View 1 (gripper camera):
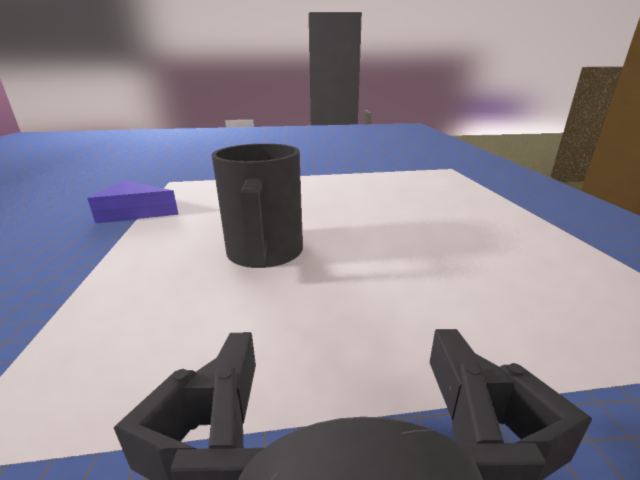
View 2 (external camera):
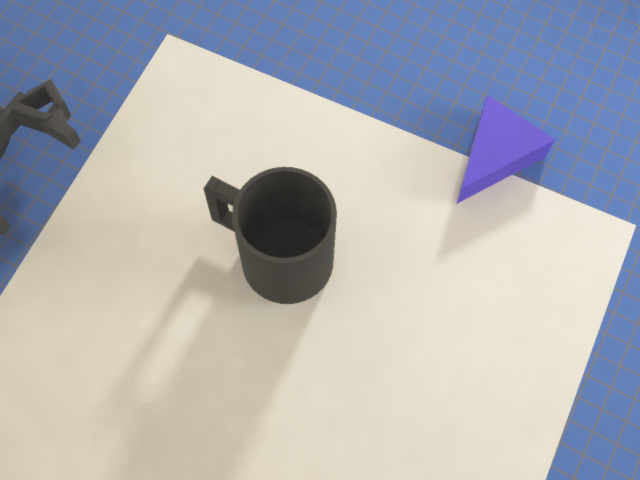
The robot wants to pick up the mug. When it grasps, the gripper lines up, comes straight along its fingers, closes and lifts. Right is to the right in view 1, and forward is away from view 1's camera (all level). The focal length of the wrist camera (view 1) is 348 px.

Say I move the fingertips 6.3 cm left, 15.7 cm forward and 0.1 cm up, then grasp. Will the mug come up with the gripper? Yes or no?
Yes

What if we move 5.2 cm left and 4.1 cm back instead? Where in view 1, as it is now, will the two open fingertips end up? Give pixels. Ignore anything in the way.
(66, 445) and (304, 441)

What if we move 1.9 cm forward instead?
(260, 320) and (420, 317)

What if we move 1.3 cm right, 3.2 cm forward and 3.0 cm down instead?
(293, 347) and (431, 345)
